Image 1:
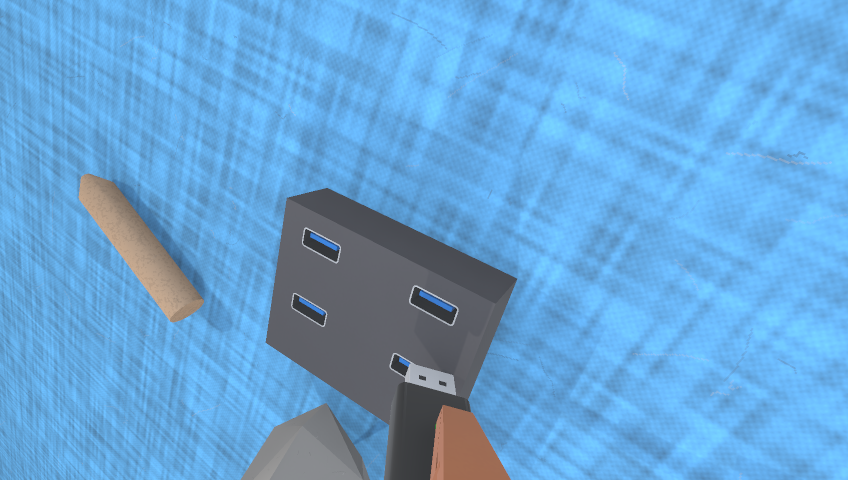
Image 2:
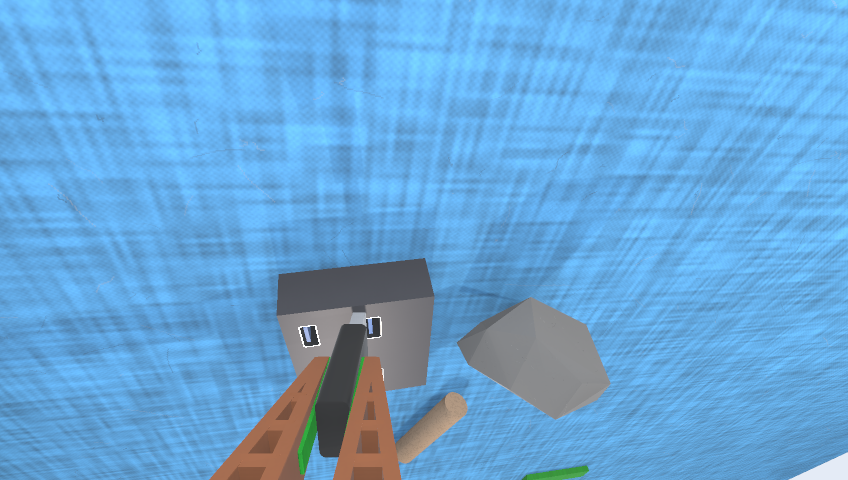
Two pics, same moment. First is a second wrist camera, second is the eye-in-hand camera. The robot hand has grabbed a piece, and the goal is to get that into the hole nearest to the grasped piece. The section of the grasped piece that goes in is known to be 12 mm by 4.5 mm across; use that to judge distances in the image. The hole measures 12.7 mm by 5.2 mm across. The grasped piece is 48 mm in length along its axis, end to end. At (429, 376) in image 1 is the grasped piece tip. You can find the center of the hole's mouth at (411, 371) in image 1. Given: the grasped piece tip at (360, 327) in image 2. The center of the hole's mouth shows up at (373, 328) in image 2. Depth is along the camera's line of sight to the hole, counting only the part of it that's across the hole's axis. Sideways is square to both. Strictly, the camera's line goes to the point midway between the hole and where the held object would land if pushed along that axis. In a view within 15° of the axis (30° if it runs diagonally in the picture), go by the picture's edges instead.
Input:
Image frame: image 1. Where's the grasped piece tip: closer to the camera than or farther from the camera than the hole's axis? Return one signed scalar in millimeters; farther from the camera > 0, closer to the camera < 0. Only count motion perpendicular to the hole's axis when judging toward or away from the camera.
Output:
-6.3
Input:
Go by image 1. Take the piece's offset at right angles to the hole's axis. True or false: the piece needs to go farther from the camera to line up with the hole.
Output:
True
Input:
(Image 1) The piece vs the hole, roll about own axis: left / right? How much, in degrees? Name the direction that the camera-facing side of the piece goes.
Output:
0.0°
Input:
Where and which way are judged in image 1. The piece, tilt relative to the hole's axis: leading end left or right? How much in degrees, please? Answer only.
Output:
21.0° left
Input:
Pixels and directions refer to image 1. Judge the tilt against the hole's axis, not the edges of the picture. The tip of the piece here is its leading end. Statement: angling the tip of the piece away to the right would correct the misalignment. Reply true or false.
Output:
true
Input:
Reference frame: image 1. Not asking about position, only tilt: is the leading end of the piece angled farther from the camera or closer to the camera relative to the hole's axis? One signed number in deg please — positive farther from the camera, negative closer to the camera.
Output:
19.5
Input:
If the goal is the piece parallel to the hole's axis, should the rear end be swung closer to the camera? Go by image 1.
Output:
no
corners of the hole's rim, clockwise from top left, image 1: (394, 353), (433, 376), (428, 390), (390, 367)
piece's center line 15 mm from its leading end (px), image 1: (430, 411)
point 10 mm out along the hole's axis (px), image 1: (392, 391)
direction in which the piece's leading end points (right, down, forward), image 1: [-0.01, -0.25, 0.97]
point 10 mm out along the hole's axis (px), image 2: (376, 352)
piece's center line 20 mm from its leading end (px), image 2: (351, 361)
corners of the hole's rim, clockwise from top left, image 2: (365, 318), (379, 317), (380, 336), (366, 338)
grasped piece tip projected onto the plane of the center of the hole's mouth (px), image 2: (359, 320)
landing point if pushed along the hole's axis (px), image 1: (434, 370)
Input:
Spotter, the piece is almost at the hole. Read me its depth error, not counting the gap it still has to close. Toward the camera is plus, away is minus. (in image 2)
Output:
+6.0 mm
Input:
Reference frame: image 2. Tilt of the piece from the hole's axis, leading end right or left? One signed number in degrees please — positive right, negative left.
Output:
10.1
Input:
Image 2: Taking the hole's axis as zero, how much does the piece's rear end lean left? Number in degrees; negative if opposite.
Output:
10.1
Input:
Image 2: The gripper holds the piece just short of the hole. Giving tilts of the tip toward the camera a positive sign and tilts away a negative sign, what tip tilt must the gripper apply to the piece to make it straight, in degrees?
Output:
+26.7°
